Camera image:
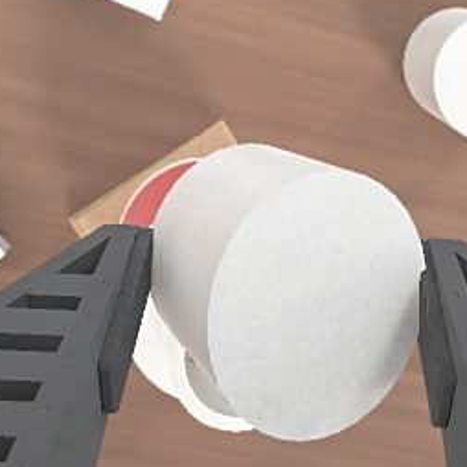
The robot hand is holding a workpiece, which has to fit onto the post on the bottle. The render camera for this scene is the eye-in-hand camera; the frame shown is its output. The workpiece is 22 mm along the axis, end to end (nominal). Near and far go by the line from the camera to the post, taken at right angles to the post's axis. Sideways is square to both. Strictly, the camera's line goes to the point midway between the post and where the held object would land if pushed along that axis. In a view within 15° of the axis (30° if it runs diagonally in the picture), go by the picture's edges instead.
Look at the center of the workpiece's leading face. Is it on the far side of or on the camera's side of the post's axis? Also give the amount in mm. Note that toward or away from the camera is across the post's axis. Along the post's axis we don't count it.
16 mm to the camera's side
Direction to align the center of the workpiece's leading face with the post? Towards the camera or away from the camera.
away
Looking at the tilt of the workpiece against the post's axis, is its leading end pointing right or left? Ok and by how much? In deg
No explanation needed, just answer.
11 deg left
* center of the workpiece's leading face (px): [243, 245]
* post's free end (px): [248, 349]
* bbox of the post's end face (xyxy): [173, 271, 318, 429]
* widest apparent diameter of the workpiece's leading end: 215 px
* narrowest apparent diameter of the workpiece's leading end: 176 px
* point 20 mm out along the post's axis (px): [283, 425]
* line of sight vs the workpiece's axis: 28 deg
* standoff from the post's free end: 8 mm
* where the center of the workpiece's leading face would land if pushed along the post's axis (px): [232, 228]
